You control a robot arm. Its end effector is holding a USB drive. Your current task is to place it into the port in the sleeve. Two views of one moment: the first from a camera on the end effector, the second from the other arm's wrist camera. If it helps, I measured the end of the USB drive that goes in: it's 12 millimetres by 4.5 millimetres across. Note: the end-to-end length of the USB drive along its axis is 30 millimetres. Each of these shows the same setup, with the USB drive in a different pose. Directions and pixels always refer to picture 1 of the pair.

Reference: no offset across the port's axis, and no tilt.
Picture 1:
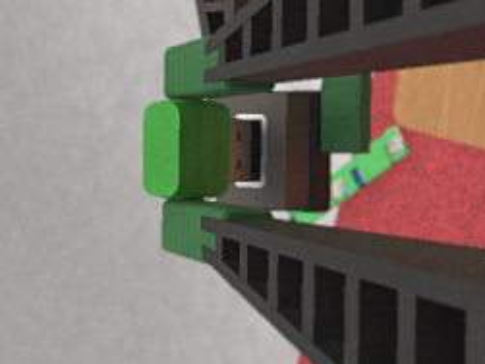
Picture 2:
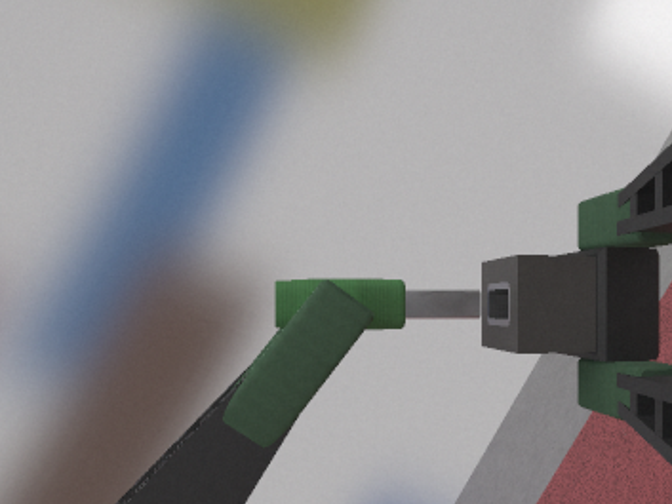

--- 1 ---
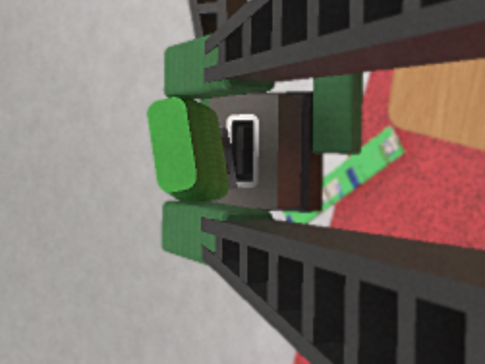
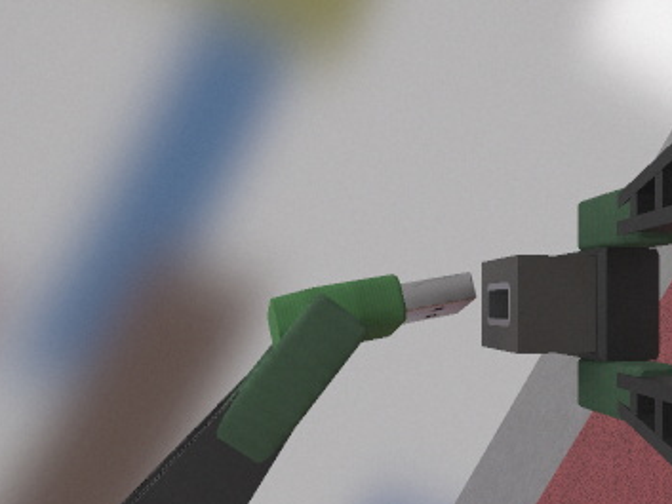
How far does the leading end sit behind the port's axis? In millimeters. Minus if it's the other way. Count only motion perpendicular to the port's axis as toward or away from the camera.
1.9

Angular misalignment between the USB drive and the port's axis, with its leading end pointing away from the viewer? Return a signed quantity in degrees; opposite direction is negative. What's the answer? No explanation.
11

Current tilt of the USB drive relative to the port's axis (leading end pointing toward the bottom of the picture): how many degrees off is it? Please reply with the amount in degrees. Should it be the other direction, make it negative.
5

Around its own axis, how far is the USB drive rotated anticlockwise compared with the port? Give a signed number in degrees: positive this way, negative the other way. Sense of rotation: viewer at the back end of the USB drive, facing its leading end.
12

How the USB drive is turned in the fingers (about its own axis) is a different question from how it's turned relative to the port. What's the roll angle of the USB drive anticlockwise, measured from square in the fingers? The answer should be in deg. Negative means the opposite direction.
12

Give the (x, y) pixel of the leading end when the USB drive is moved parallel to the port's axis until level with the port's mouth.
[233, 160]

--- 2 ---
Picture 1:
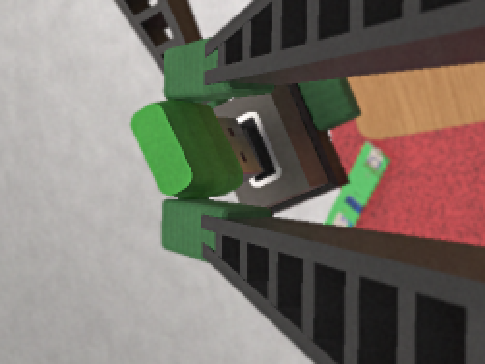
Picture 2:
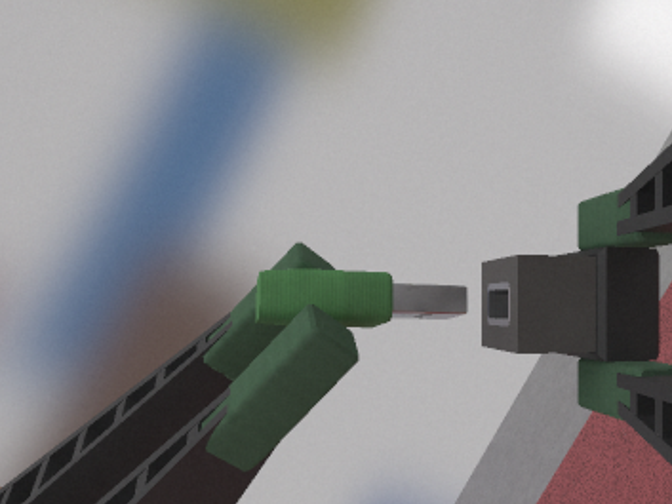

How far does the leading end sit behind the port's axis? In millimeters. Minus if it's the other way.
0.2

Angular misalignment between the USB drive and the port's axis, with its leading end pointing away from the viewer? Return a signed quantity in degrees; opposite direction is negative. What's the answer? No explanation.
-2

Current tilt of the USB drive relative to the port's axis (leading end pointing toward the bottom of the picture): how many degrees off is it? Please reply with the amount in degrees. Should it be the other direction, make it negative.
3

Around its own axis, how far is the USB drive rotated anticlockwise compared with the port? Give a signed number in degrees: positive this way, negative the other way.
5

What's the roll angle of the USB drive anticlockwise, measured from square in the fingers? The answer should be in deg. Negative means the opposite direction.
29

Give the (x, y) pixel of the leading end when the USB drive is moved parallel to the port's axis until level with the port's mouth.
[253, 149]

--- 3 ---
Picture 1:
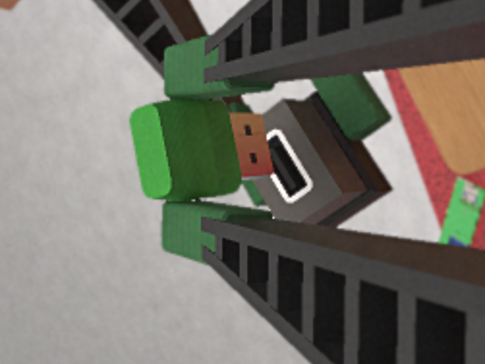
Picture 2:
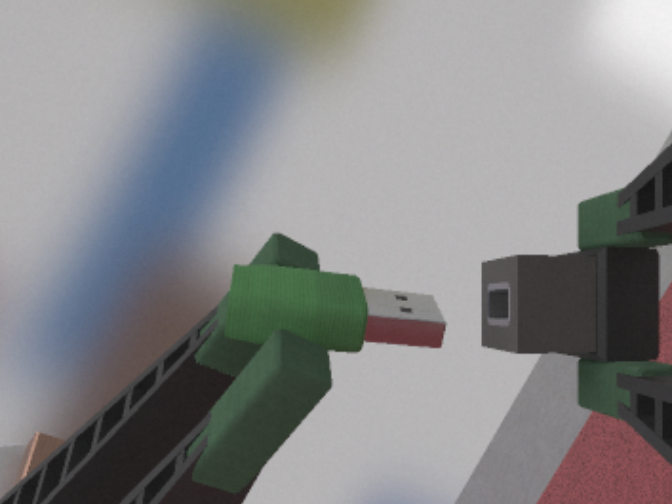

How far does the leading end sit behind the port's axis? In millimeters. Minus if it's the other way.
-0.6

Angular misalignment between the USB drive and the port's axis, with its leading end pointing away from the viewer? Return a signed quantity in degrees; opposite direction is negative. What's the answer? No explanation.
-7

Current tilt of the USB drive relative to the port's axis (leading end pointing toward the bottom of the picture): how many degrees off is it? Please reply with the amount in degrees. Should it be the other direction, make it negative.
-1

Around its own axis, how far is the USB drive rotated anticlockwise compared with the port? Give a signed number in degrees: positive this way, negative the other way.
-21

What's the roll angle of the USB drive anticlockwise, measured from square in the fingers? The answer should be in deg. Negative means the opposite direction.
13

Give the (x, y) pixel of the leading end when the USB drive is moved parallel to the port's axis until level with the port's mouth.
[285, 145]

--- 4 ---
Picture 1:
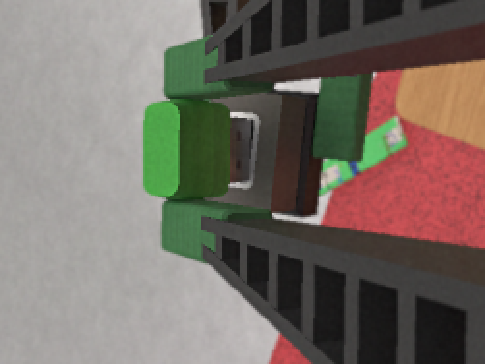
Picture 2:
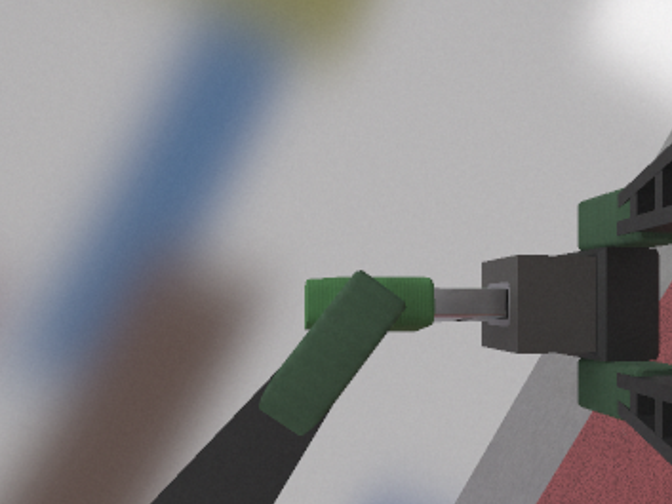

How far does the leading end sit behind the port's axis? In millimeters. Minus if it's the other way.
-0.2

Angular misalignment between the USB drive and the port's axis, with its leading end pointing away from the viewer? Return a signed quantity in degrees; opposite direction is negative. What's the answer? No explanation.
0

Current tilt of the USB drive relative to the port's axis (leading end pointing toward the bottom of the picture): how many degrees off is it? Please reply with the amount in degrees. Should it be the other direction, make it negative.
0

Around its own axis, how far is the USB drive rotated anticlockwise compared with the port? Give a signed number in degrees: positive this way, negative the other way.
6

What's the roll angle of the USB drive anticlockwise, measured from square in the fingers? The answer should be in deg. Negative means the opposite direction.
0

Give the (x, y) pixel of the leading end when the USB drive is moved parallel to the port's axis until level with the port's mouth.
[240, 150]

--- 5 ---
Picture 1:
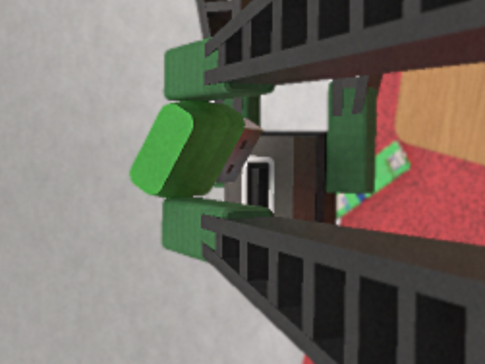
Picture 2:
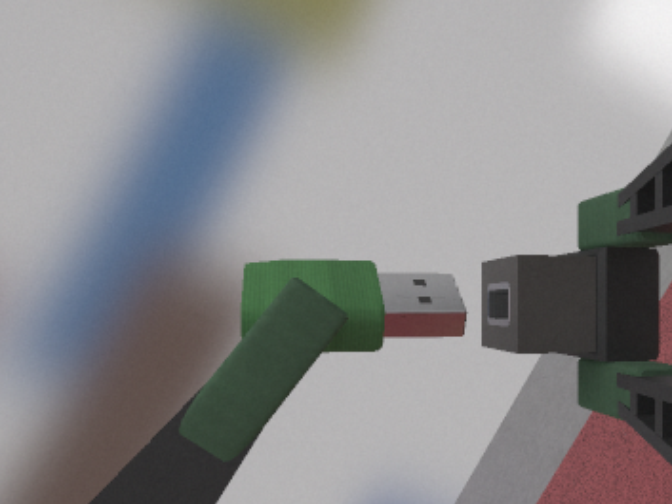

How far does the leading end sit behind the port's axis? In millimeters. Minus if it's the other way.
-0.5

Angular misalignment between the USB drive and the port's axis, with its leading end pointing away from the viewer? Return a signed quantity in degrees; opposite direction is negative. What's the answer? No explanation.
0

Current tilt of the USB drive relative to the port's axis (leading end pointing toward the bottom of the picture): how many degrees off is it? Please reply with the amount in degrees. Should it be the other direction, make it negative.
0

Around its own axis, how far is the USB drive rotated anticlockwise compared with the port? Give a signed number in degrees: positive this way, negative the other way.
-30

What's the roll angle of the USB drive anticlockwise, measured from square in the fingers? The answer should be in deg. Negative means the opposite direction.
-30

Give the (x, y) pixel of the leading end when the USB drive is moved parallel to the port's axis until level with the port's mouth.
[258, 150]
